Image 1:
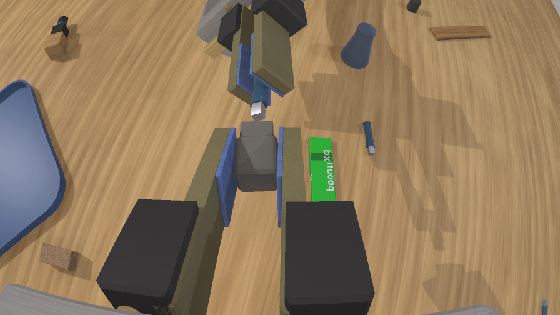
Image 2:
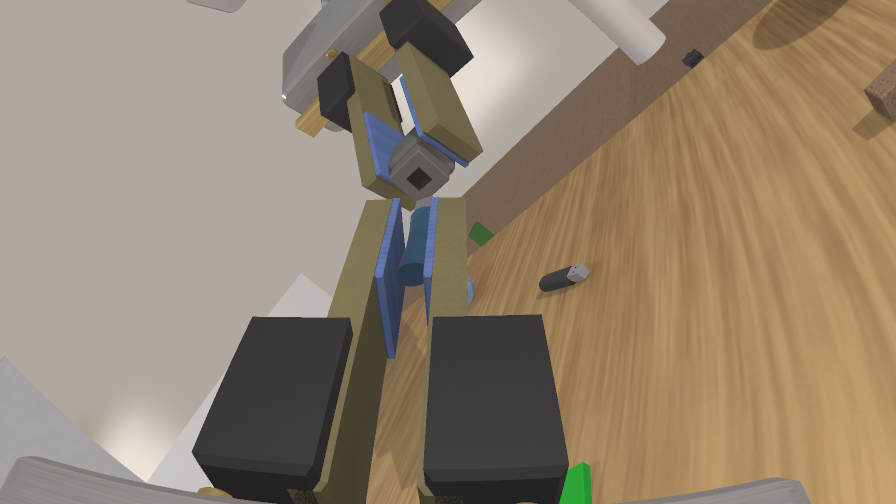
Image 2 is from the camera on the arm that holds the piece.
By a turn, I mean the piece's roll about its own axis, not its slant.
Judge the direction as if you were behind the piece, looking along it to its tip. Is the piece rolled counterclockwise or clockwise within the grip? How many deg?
22° counterclockwise
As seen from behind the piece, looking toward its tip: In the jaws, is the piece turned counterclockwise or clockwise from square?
counterclockwise
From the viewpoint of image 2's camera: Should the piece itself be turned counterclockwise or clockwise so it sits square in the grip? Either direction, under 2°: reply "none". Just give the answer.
clockwise
